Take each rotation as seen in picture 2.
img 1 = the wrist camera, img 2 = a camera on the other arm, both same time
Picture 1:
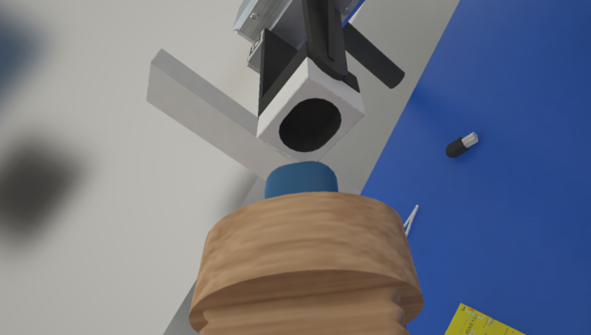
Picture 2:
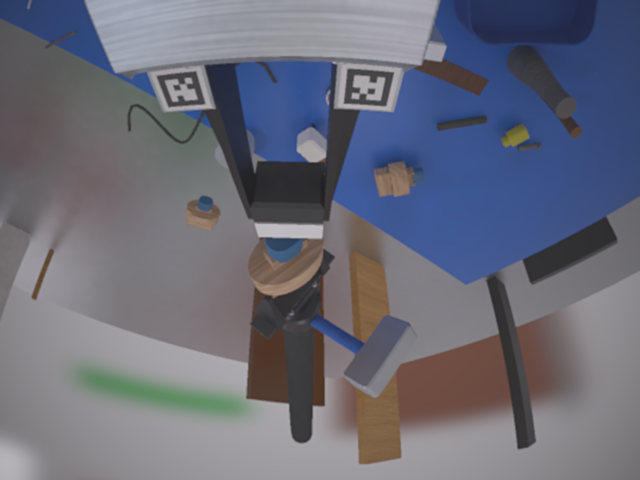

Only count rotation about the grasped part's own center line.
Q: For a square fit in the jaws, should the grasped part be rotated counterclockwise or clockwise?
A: counterclockwise
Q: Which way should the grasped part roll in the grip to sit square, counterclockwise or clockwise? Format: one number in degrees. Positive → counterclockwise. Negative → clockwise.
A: 13
